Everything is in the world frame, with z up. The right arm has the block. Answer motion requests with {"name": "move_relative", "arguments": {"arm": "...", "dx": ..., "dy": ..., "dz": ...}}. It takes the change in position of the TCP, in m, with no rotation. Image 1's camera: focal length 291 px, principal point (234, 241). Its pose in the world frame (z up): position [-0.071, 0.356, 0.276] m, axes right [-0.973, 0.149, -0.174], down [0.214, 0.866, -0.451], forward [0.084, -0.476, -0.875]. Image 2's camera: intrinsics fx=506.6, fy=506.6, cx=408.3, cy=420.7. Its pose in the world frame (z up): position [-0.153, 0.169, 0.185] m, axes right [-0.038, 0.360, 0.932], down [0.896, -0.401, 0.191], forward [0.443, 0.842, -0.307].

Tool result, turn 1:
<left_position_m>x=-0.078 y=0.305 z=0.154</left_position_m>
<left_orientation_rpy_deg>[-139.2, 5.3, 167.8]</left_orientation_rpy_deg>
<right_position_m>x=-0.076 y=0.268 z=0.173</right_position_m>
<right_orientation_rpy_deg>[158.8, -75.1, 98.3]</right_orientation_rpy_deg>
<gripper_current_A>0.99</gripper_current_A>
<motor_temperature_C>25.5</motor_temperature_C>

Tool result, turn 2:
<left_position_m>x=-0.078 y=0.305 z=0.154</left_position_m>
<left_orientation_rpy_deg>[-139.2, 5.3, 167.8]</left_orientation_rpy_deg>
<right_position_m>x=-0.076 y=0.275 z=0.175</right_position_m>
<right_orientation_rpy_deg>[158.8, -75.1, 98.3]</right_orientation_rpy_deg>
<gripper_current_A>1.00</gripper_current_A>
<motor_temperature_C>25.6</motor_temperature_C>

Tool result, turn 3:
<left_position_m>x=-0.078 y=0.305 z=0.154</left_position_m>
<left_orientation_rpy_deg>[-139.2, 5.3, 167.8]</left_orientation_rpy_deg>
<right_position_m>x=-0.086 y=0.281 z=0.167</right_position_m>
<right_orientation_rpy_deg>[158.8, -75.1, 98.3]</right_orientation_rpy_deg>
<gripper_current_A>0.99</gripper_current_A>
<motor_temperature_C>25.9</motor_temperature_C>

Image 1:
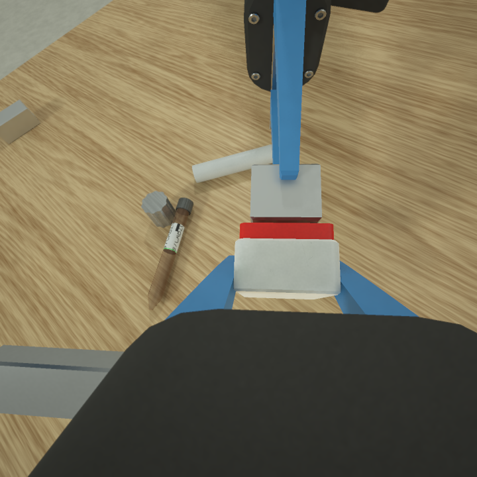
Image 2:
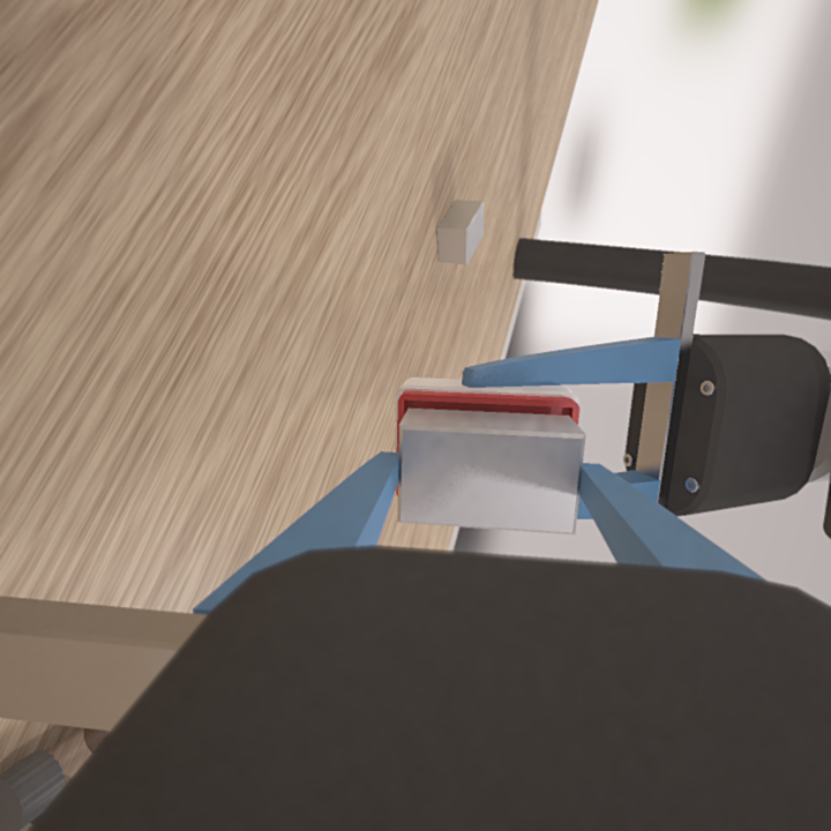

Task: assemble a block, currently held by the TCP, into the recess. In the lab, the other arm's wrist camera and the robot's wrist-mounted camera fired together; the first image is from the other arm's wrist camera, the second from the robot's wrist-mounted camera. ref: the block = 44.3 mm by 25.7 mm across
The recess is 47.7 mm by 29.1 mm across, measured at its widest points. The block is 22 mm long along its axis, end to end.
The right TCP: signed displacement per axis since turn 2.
x=-0.010 y=0.006 z=-0.008

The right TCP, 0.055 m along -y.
{"name": "move_relative", "arguments": {"arm": "right", "dx": 0.000, "dy": -0.055, "dz": 0.000}}

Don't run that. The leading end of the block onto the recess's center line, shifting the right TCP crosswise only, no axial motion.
{"name": "move_relative", "arguments": {"arm": "right", "dx": 0.000, "dy": 0.000, "dz": 0.000}}
